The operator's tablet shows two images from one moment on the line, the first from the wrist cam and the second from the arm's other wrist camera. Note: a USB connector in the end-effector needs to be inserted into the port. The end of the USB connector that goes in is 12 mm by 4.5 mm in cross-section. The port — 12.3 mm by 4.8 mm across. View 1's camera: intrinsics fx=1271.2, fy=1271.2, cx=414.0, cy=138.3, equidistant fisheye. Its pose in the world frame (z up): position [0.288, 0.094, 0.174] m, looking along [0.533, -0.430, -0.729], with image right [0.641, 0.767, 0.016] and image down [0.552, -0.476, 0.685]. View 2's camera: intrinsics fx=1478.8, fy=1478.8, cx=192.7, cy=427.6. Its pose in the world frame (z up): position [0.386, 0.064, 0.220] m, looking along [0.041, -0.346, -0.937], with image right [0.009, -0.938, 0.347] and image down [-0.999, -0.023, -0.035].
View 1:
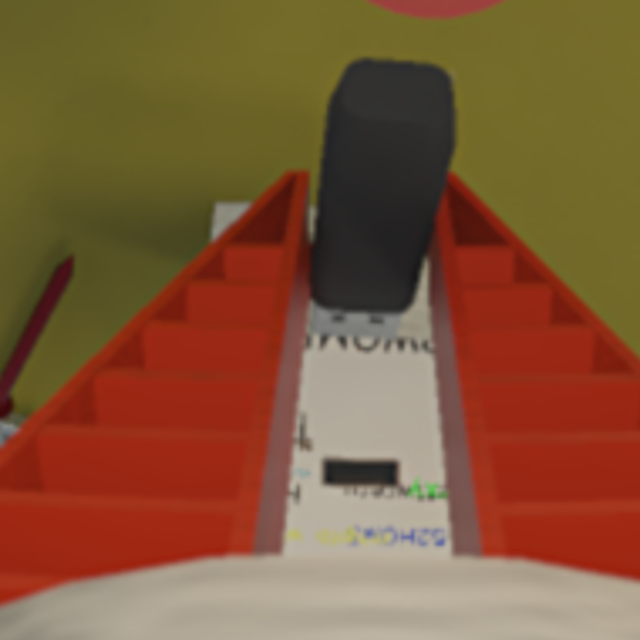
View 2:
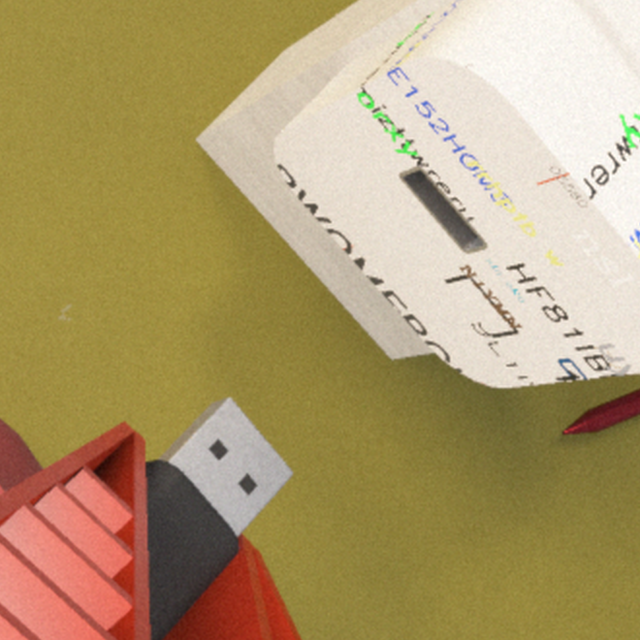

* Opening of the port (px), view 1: [360, 473]
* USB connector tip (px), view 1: [354, 324]
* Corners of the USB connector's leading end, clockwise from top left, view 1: [313, 307], [396, 313], [396, 340], [311, 335]
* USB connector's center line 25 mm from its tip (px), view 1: [371, 232]
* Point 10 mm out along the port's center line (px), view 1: [362, 440]
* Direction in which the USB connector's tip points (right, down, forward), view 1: [-0.13, 0.59, 0.80]
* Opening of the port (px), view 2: [443, 210]
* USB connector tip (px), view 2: [253, 437]
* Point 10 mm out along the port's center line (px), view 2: [392, 266]
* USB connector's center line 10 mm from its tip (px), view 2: [200, 494]
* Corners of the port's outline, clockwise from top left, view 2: [401, 176], [420, 169], [485, 244], [465, 250]
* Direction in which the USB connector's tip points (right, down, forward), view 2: [0.62, -0.65, 0.45]
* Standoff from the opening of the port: 37 mm
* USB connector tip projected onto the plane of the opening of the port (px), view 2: [445, 226]
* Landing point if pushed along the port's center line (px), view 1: [347, 461]
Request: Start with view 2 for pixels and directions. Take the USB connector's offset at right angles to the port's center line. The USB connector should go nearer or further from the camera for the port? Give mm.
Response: Nearer, 3 mm.
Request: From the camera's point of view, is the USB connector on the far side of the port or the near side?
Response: The far side
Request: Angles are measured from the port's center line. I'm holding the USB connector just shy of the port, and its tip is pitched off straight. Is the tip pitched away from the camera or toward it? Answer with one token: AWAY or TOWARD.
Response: AWAY
